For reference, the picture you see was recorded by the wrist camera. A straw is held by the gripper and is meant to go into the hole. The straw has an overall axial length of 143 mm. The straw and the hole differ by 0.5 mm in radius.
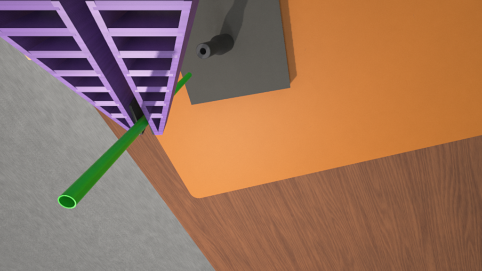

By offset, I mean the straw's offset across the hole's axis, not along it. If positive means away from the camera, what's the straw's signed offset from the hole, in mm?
+16.7 mm
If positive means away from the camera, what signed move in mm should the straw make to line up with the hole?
-16.7 mm
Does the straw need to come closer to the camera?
Yes.
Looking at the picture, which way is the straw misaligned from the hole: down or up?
Down
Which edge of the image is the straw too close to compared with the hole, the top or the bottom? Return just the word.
bottom
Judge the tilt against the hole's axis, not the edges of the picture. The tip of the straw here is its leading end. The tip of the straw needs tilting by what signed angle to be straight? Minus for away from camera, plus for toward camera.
+9°
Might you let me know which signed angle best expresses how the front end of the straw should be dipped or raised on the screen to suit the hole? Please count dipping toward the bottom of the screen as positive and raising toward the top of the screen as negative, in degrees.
+4°
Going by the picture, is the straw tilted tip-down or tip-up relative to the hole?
tip-up
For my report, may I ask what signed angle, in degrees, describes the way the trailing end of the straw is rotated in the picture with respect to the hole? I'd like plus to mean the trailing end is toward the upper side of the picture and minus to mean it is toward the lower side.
-4°
